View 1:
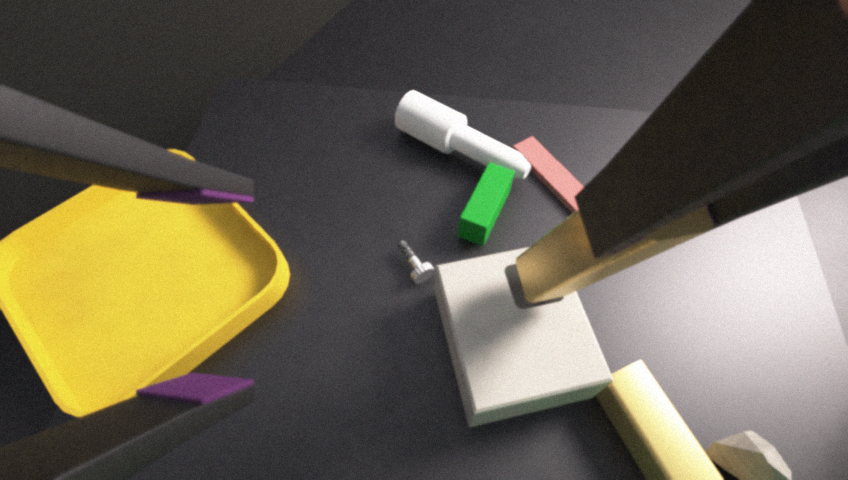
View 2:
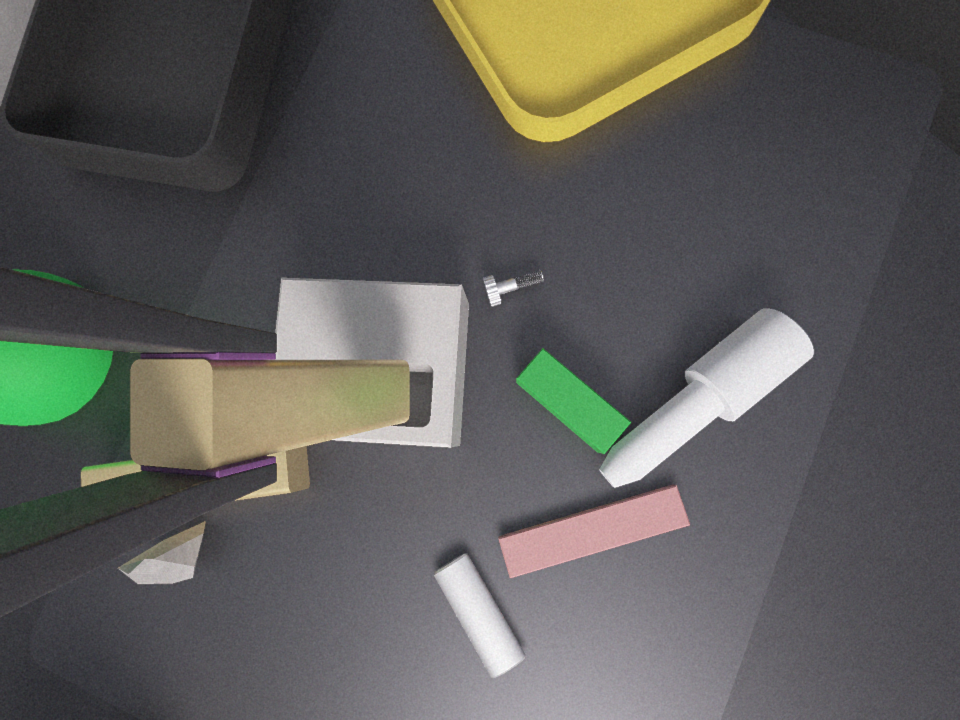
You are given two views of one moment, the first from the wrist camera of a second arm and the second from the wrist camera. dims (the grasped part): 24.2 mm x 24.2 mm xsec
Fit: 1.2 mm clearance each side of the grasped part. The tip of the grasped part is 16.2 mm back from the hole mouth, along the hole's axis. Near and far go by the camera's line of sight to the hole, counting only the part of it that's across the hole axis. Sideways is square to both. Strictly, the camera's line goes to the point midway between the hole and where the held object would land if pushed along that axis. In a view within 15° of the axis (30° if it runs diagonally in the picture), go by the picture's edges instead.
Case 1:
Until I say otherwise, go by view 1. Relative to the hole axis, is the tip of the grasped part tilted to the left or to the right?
Left
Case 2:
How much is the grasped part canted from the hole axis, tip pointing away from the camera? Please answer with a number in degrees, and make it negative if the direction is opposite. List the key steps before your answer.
Tip at [542, 275]
30 mm back along its center line: [571, 258]
If it were straight, that would be at [556, 244]
The difference has a component of 5.8 px nearer to the camera
At about 1.9 px/mm, that's 5.8 / 1.9 = 3.1 mm
Its rear end leans asin(3.1 / 30) = 6° that way, so its tip points further from the camera
Answer: 6
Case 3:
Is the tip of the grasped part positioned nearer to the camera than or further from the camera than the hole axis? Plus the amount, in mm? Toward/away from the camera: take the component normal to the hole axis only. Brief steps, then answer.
View 1: tip at [542, 275], hole at [533, 282]
View 2: tip at [381, 390], hole at [400, 394]
Let g be the gap along the axis, d the offset away from view 1's camera, and s the offset to the right in view 1
s ≈ 2.7 mm
In view 1 it looks 5.0 mm out along the axis: 0.48 g + 0.88 d - 0.01 s = 5.0
In view 2 it looks 7.5 mm out along the axis: 0.23 g - 0.89 d + 0.39 s = 7.5
Solving: g = 16.1 mm, d = -3.1 mm
Answer: 3.1 mm nearer
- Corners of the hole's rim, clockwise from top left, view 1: [502, 266], [548, 256], [566, 300], [517, 310]
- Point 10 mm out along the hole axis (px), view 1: [537, 274]
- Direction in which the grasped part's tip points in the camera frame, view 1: [-0.19, 0.30, 0.93]
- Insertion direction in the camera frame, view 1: [0.00, 0.51, 0.86]
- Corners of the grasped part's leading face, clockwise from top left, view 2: [354, 359], [409, 359], [409, 423], [354, 420]
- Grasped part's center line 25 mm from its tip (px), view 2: [345, 394]
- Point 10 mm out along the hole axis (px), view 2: [395, 392]
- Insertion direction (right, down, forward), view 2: [0.07, 0.14, 0.99]
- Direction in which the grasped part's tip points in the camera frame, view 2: [0.33, 0.00, 0.95]
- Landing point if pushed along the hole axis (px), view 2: [390, 393]
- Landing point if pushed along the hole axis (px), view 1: [536, 289]
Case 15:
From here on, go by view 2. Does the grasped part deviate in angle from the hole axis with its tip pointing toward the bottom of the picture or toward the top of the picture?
Up
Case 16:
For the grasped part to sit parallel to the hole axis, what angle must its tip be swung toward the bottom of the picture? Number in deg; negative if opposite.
7
